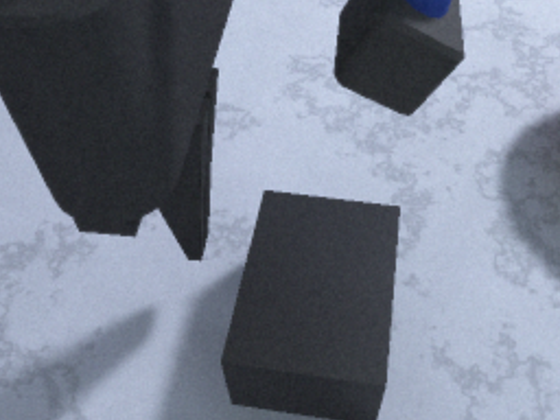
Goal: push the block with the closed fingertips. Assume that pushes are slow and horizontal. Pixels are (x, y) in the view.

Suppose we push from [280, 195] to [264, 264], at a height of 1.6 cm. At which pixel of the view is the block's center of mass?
[317, 303]

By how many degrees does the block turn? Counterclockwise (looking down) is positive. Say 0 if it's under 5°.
20
